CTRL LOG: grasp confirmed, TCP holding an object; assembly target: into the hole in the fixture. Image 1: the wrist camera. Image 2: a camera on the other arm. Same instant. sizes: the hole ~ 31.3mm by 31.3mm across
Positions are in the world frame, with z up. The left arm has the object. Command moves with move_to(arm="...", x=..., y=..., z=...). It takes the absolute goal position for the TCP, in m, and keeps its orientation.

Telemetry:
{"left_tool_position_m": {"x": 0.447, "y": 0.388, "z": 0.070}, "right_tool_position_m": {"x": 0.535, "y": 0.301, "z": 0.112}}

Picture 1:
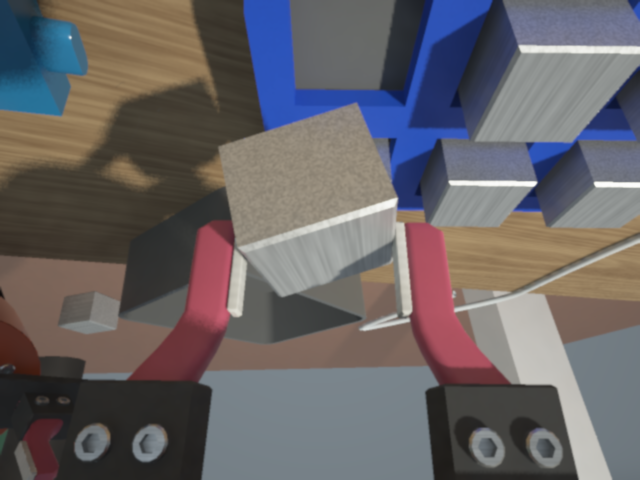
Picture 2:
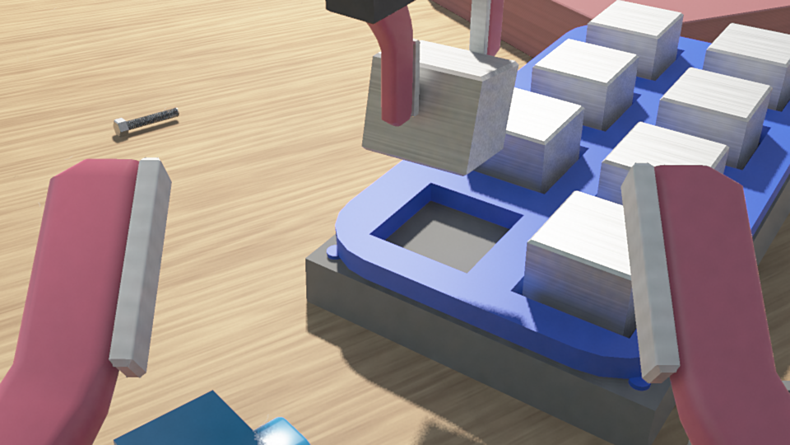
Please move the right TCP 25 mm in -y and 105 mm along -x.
move_to(arm="right", x=0.430, y=0.276, z=0.112)
